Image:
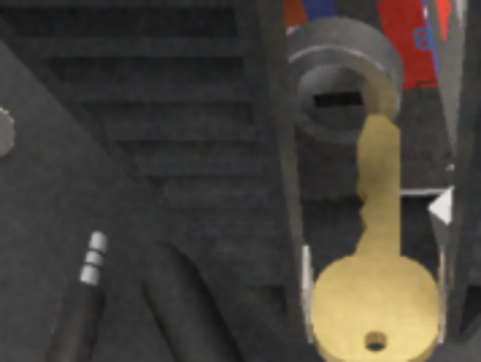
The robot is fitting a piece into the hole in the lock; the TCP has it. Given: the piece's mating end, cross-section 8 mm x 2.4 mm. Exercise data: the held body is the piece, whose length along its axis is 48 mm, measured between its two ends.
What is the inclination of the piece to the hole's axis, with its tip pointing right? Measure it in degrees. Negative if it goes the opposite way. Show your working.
Tip at [375, 120]
30 mm back along its center line: [375, 270]
If it were straight, that would be at [352, 271]
The difference has a component of 22.8 px right
At about 6.16 px/mm, that's 22.8 / 6.16 = 3.7 mm
Its tail end leans asin(3.7 / 30) = 7° that way, so its tip points left
Final answer: -7
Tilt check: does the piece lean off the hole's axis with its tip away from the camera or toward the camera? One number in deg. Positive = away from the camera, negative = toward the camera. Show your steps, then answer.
Tip at [375, 120]
30 mm back along its center line: [375, 270]
If it were straight, that would be at [352, 271]
The difference has a component of 4.9 px toward the camera
At about 3.78 px/mm, that's 4.9 / 3.78 = 1.3 mm
Its tail end leans asin(1.3 / 30) = 2° that way, so its tip points away from the camera
Final answer: 2
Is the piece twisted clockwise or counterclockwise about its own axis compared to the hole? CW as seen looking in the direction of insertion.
clockwise
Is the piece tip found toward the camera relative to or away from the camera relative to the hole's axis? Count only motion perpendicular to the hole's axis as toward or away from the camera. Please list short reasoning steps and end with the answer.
Tip at [375, 120], hole at [338, 99]
Gap along the axis ≈ 0.3 mm
Pushed straight in, it lands at [375, 119]
Its miss has a component of 11.2 px away from the camera
Scale that way ≈ 4.53 px/mm
Offset = 11.2 / 4.53 = 2.5 mm
Final answer: away
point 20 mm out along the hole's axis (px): [321, 199]
